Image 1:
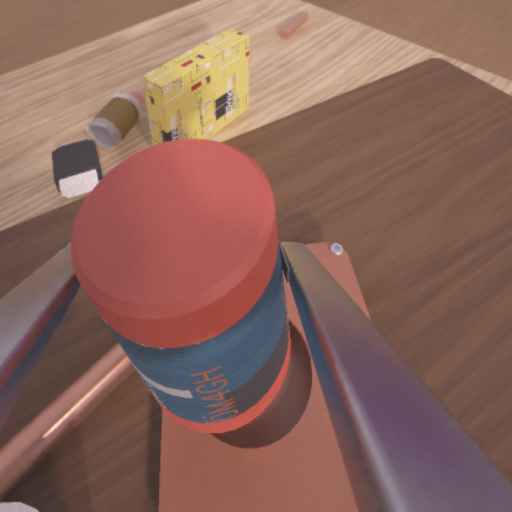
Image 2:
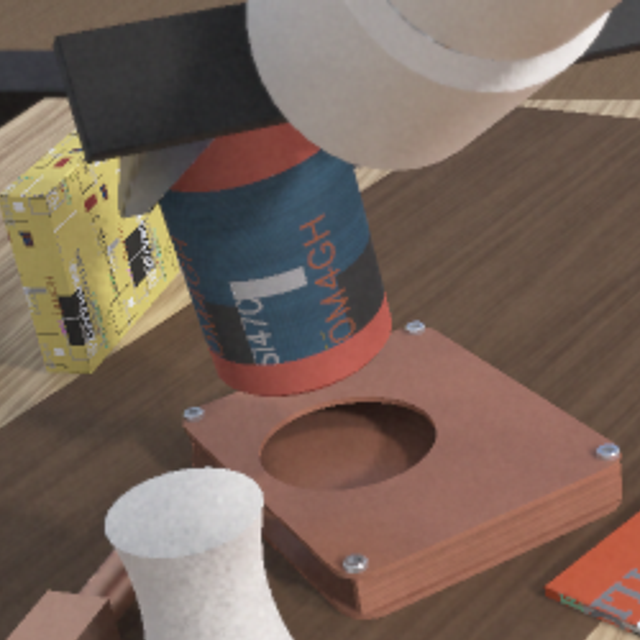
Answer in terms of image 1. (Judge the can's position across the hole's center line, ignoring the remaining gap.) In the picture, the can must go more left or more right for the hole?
More right
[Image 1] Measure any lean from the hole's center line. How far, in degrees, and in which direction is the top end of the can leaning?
6.9° to the left
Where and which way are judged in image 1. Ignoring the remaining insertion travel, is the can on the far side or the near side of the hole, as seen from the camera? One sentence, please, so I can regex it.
It is on the near side.
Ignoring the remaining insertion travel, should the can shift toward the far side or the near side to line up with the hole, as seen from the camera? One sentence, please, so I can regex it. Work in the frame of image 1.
It should shift toward the far side.
